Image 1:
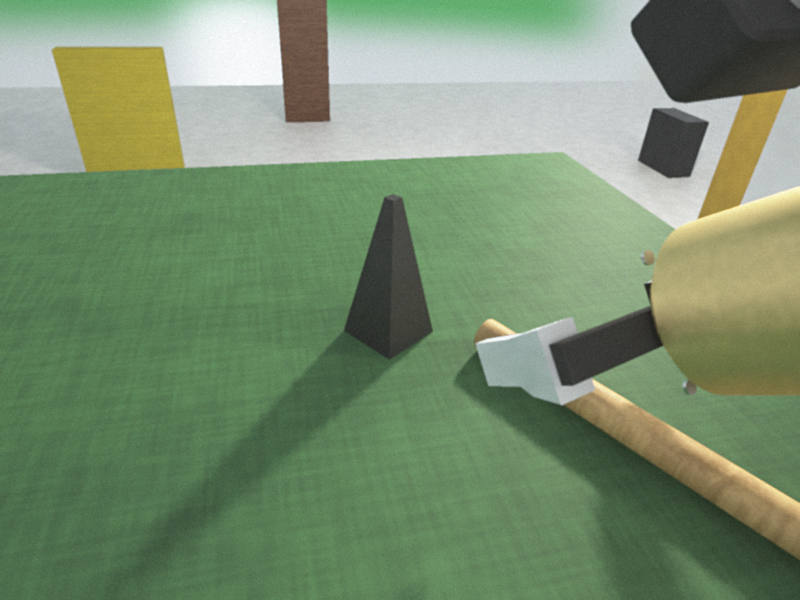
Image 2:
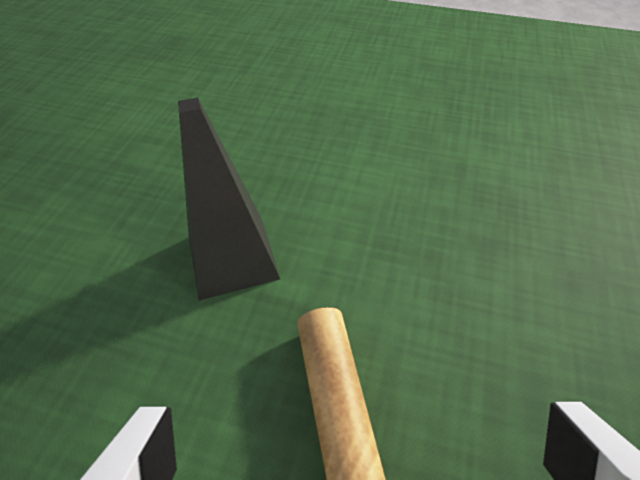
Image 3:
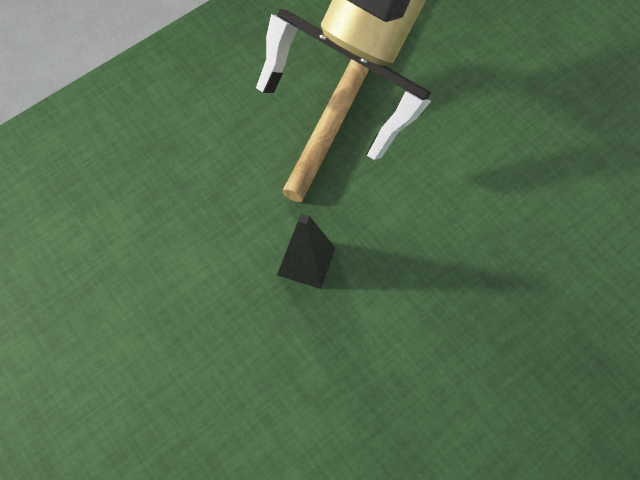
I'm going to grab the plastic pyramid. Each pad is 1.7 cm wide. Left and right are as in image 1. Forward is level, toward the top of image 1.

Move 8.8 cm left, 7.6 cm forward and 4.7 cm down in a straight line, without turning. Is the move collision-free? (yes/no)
no
